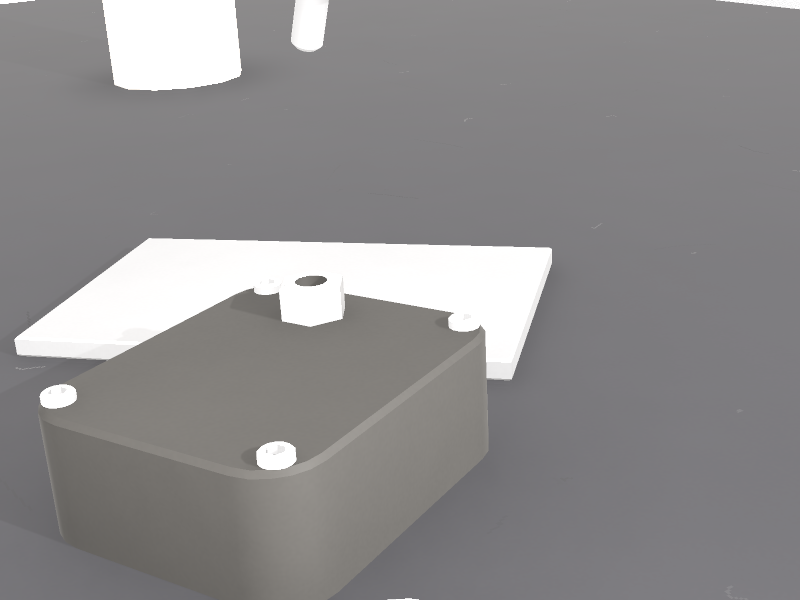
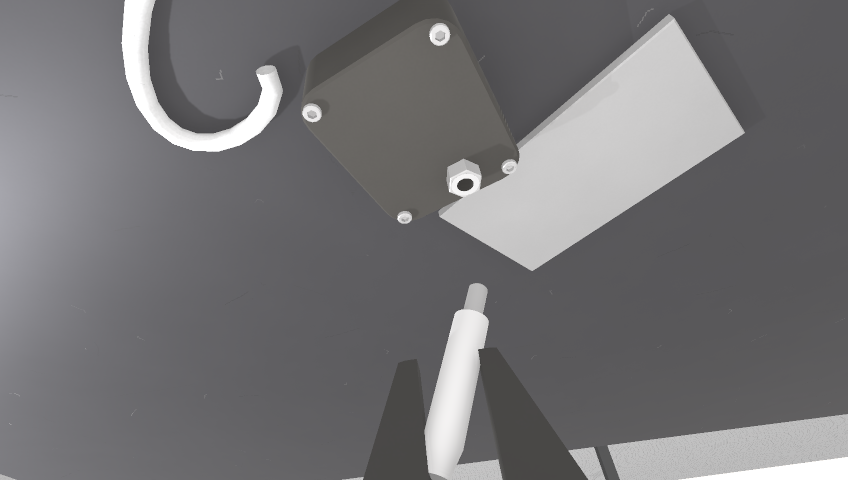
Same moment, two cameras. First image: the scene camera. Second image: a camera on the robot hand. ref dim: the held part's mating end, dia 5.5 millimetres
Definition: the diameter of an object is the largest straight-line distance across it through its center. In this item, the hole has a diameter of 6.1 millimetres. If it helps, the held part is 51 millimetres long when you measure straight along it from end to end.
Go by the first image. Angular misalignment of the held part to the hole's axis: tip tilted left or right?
Left

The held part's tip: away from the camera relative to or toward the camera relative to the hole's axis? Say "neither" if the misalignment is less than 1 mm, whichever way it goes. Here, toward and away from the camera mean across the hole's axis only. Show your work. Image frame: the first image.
The first image: tip at x=306, y=46, hole at x=311, y=281
The second image: tip at x=478, y=286, hole at x=465, y=184
Let g be the gap along the axis, d the offset away from the first image's camera, and s the offset to the right in the first image
s ≈ 2.7 mm
In the first image it looks 40.2 mm out along the axis: 0.94 g + 0.34 d = 40.2
In the second image it looks -3.8 mm across the axis (right is positive): 0.78 d - 0.62 s = -3.8
Solving: g = 43.8 mm, d = -2.7 mm
So: Toward

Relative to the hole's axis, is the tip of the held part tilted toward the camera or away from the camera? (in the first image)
Away

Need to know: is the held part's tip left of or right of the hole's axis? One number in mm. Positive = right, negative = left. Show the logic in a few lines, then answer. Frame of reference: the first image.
Tip at x=306, y=46, hole at x=311, y=281
Gap along the axis ≈ 43.7 mm
Pushed straight in, it lands at x=326, y=284
Its miss has a component of 14.7 px right
Scale that way ≈ 5.38 px/mm
Offset = 14.7 / 5.38 = 2.7 mm
So: 2.7
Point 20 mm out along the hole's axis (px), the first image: x=301, y=177
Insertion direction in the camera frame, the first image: [0.05, 0.93, 0.36]
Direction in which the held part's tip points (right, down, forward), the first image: [-0.16, 0.77, 0.62]
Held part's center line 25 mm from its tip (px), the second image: x=460, y=365
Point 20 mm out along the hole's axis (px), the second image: x=475, y=224
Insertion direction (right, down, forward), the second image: [-0.11, -0.74, 0.67]
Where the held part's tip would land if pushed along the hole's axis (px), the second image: x=455, y=188
